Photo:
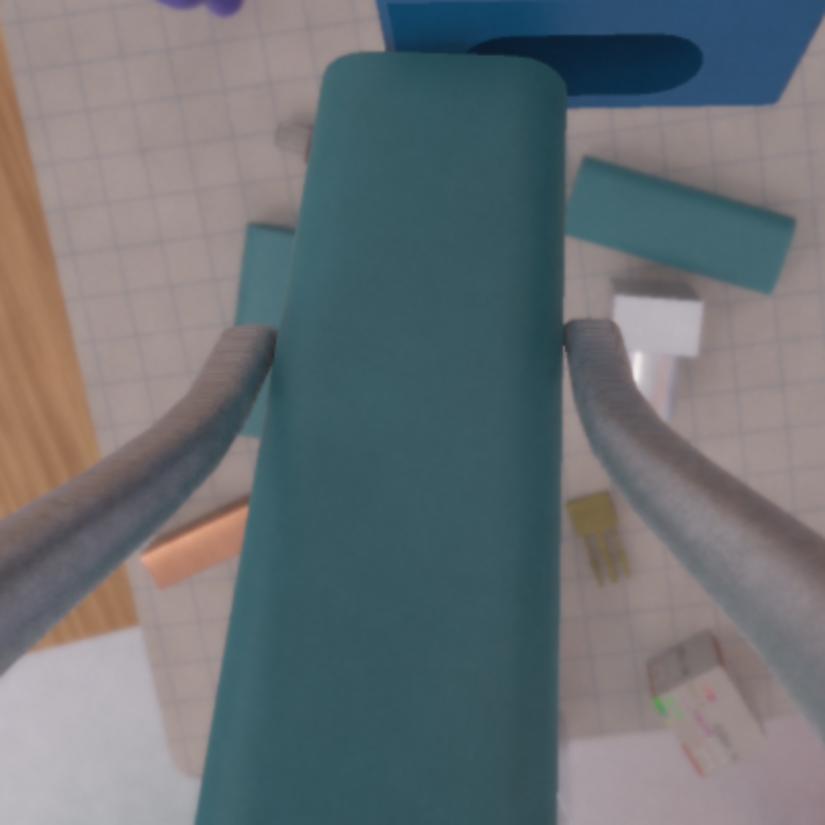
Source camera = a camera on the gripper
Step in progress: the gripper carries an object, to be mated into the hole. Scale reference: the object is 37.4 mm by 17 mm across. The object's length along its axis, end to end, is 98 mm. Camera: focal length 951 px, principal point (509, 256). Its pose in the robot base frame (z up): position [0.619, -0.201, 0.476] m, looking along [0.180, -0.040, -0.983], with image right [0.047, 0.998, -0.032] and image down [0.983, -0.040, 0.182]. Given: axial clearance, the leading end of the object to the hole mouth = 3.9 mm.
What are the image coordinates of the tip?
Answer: (444, 90)
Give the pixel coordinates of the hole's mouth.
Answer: (580, 66)
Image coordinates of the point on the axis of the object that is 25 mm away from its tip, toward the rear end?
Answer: (431, 231)
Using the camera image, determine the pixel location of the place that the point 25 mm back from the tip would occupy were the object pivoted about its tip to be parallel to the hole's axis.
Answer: (444, 242)
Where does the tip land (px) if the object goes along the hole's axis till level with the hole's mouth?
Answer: (444, 68)
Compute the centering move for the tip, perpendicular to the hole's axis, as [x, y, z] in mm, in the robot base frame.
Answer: [0.7, 21.0, -1.1]
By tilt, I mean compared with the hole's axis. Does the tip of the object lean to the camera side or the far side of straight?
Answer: It leans to the far side, by 8°.
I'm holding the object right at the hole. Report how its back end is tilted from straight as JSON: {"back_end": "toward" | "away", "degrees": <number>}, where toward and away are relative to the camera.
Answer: {"back_end": "toward", "degrees": 8}
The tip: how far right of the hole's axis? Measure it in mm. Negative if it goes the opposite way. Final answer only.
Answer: -21.1
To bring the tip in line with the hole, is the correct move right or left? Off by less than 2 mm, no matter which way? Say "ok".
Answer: right
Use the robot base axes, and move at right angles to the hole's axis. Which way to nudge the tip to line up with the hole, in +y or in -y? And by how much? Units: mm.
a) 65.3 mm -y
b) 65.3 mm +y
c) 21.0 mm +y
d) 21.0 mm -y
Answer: c
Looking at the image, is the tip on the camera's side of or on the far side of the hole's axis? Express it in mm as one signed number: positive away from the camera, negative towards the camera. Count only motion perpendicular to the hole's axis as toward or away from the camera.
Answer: -0.6
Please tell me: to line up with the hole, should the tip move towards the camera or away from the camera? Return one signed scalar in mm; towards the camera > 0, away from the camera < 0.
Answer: -0.6
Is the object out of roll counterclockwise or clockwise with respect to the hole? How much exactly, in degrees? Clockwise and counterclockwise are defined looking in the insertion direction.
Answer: 0 deg
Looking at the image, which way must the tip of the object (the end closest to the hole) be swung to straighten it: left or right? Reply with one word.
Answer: left
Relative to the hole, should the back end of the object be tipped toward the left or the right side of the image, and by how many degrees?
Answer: Toward the right side, 3 degrees
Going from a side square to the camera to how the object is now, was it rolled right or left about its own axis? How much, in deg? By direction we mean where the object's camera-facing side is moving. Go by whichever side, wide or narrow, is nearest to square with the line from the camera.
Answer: 6 deg left
